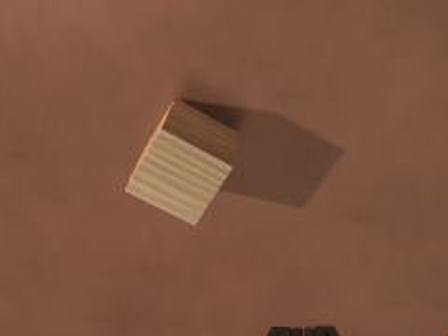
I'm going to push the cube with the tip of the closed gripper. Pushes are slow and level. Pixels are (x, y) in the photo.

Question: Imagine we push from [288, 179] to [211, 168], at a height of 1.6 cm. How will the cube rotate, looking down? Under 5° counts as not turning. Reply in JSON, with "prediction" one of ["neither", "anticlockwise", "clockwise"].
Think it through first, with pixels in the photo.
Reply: In the photo, it goes mostly left.
The center of mass is at [184, 160].
The push's line passes through the center of mass.
Pushing left, through the center of mass, slides it with almost no turn.
Answer: {"prediction": "neither"}
